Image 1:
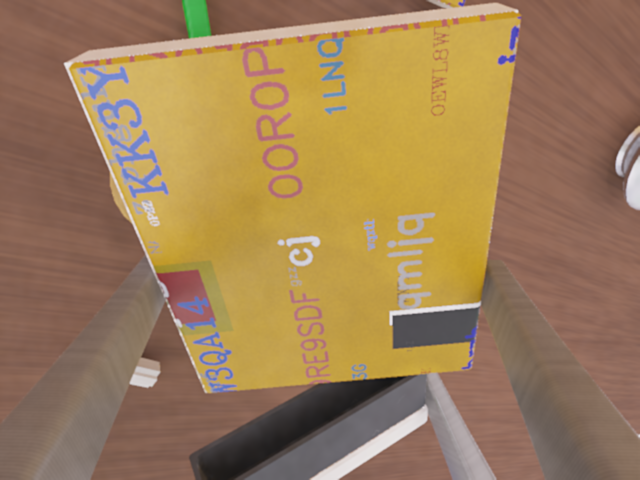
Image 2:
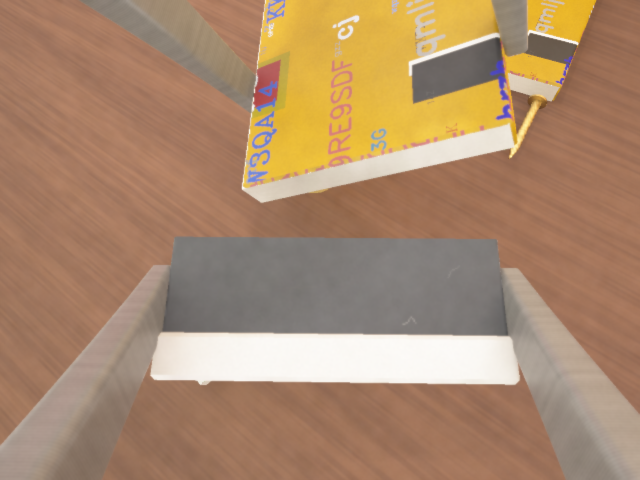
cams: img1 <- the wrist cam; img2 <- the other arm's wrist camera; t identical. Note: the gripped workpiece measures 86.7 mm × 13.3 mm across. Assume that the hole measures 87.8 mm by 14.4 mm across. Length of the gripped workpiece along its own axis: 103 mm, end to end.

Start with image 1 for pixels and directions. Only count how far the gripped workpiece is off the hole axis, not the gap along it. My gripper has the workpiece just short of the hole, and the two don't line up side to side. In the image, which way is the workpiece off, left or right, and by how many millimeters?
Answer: Right, 10 mm
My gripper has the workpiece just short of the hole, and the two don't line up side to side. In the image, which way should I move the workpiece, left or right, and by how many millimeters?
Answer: Left, 10 mm
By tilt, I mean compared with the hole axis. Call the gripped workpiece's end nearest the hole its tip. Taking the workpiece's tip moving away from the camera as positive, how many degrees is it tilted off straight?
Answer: -4°
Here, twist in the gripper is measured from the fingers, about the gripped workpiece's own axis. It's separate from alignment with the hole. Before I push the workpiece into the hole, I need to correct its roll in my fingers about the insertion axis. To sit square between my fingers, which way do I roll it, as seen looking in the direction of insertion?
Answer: Clockwise
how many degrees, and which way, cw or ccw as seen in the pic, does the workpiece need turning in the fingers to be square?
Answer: 2° cw
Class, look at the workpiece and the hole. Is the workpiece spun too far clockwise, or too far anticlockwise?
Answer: clockwise
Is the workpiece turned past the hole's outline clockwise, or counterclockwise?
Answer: clockwise
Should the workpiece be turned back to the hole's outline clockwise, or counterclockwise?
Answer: counterclockwise
